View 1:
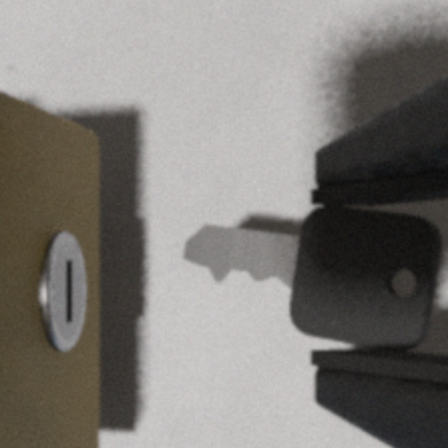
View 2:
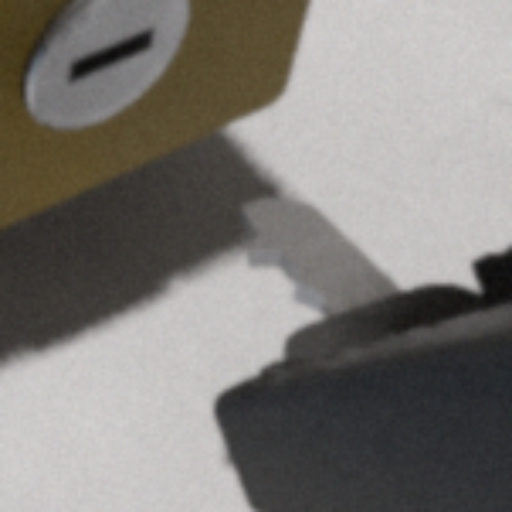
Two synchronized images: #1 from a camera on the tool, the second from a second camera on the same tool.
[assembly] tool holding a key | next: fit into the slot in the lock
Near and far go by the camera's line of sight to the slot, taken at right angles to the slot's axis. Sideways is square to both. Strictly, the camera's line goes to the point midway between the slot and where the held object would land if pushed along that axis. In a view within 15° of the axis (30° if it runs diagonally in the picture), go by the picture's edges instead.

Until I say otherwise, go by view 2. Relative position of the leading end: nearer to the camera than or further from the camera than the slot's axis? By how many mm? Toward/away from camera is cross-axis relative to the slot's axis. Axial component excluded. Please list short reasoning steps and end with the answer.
View 2: leading end at [253, 210], slot at [111, 55]
View 1: leading end at [187, 250], slot at [68, 291]
Let g be the gap along the axis, d the offset away from view 2's camera, and s the offset to the right in view 2
s ≈ -0.1 mm
In view 2 it looks 20.0 mm out along the axis: 0.84 g + 0.55 d = 20.0
In view 1 it looks -6.6 mm across the axis (down is positive): -0.58 d - 0.81 s = -6.6
Solving: g = 16.3 mm, d = 11.5 mm
=> further, 11.5 mm

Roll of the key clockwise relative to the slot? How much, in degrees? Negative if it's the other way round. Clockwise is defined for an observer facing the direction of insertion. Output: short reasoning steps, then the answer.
Across its leading end, its midline runs from [241, 215] to [266, 206]
Matched to the slot, that would run from [241, 215] to [266, 206]
So it's rolled about 0°
=> 0

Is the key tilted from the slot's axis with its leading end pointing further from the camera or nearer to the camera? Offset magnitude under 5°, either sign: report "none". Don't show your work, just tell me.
further
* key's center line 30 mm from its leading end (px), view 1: [377, 279]
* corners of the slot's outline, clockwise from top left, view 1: [65, 260], [71, 260], [71, 322], [65, 323]
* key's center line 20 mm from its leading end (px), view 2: [371, 329]
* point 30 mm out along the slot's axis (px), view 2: [310, 270]
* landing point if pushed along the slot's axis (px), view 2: [153, 102]
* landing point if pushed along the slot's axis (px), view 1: [87, 251]
